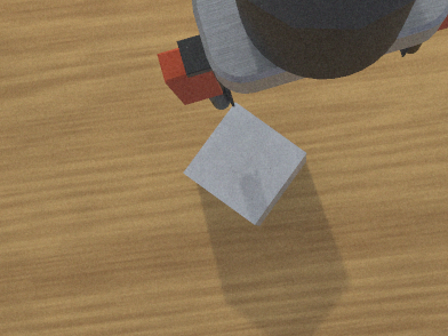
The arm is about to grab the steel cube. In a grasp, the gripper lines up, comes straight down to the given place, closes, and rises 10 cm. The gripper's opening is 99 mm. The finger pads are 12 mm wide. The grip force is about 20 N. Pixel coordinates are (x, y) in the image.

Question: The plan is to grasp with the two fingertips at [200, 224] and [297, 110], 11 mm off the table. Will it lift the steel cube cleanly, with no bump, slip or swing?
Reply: Yes
